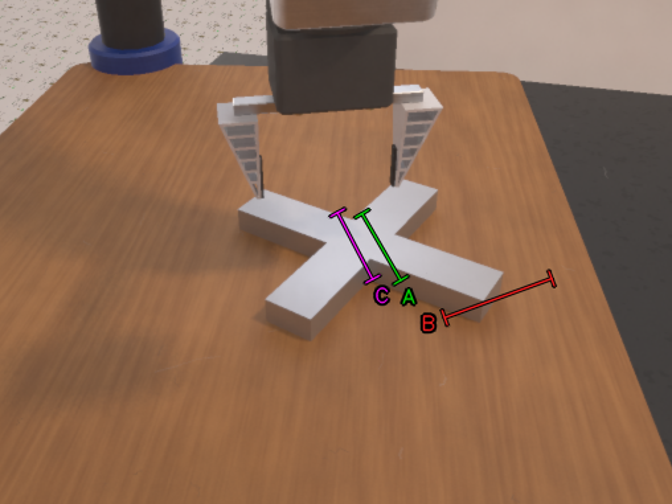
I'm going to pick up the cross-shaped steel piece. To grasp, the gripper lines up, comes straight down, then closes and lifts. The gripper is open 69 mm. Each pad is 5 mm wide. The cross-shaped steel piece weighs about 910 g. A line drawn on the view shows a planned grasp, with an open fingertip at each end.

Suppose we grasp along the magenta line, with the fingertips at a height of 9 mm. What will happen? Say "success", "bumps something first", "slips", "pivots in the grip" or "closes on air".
success
